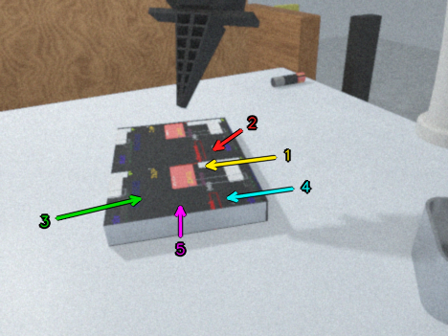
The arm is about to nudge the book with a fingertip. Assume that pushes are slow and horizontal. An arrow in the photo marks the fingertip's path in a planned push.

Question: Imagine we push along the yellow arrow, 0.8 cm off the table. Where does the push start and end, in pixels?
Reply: From [274, 157] to [207, 165]

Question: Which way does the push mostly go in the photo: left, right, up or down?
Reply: left

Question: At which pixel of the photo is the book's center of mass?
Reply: [180, 166]

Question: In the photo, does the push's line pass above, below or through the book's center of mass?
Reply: Through it

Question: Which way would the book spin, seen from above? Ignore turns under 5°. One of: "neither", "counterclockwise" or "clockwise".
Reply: neither
